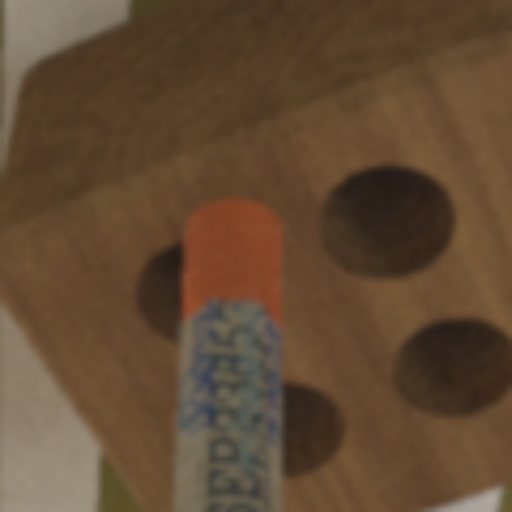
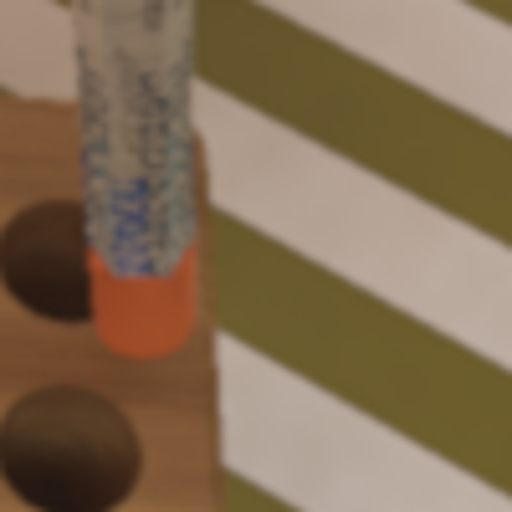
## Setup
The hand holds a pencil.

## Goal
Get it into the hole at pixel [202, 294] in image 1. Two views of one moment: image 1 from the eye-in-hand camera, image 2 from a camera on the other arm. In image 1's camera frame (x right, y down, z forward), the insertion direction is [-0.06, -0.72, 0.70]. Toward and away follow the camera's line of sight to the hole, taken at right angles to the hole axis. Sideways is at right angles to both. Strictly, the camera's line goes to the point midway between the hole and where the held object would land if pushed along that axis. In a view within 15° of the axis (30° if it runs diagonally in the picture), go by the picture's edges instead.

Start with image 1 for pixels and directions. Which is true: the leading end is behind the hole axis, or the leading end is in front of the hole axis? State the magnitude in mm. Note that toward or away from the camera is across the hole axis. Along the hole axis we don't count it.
8.5 mm in front
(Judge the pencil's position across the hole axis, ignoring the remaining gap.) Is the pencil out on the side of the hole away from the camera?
No
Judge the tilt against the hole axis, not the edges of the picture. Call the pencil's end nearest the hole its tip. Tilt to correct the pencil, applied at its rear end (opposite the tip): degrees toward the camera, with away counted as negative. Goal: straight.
15°
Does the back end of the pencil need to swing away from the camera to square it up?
No
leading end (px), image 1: [234, 222]
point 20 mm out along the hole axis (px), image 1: [202, 433]
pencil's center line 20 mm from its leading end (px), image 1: [229, 404]
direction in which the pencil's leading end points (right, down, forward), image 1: [-0.02, -0.87, 0.49]
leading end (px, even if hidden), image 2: [144, 323]
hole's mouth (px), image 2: [65, 260]
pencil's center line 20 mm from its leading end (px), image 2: [138, 180]
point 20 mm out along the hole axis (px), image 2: [110, 143]
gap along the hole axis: 1.0 mm
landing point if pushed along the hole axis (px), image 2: [141, 328]
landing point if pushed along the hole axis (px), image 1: [234, 216]
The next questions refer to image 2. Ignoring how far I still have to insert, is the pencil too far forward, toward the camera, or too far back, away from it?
It's too far forward.
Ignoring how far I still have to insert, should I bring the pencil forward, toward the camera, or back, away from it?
I should bring it back.
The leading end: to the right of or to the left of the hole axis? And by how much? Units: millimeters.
8.4 mm right
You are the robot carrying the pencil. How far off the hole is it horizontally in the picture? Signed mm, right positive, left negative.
+8.4 mm
